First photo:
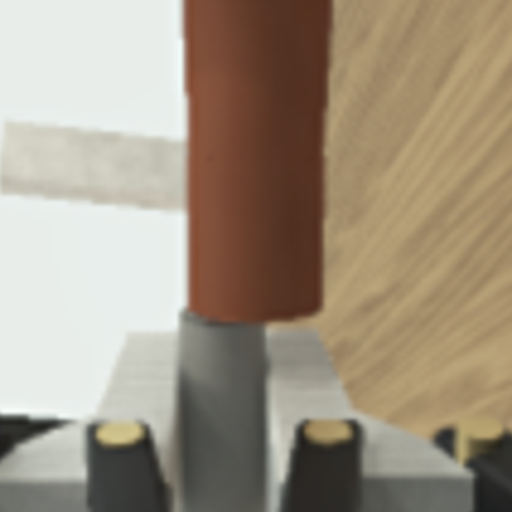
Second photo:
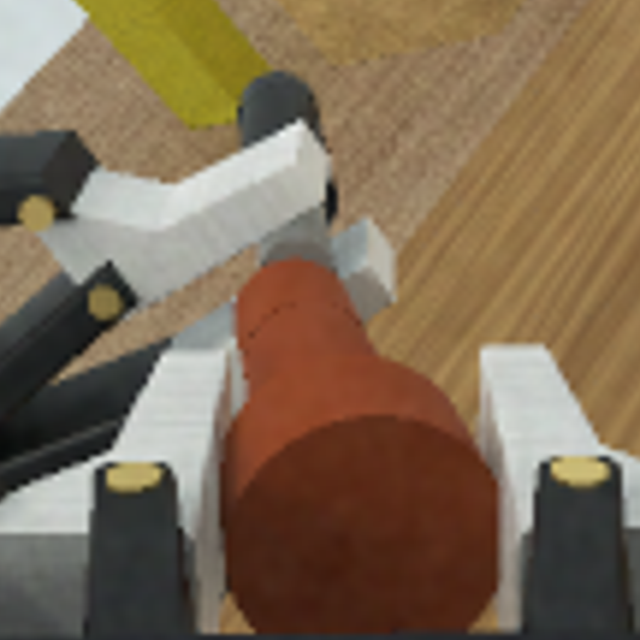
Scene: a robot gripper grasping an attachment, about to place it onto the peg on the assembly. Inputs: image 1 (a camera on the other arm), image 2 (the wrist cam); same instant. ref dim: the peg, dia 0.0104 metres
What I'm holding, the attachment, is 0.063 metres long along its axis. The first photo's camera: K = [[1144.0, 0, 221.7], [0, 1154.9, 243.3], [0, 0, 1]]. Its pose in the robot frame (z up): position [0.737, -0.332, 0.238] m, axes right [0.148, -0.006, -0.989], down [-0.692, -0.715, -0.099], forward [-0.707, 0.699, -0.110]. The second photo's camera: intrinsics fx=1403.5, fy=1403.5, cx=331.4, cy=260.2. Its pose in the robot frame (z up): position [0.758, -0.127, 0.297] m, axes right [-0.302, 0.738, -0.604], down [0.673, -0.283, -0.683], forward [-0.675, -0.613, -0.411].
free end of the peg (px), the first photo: x=222, y=312
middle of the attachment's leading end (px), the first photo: x=254, y=308
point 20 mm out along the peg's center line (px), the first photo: x=220, y=143
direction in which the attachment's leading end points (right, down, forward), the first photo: [-0.01, 0.99, 0.16]
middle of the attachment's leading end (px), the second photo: x=292, y=315
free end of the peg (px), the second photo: x=297, y=276
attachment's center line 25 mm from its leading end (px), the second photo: x=316, y=386
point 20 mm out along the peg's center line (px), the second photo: x=304, y=332
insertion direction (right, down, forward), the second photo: [-0.06, -0.32, 0.95]
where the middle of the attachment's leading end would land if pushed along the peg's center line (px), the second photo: x=292, y=311
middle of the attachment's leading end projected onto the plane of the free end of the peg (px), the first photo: x=254, y=321
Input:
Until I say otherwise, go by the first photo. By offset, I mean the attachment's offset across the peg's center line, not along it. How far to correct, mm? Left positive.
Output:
3.7 mm
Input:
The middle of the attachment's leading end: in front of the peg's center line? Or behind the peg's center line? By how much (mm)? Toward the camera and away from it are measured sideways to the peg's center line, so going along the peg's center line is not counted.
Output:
3.3 mm in front
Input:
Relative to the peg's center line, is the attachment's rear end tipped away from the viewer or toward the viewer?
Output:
away
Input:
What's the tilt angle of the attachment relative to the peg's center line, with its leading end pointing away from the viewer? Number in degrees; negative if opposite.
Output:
-4
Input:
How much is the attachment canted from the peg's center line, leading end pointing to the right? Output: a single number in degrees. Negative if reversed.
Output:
-1
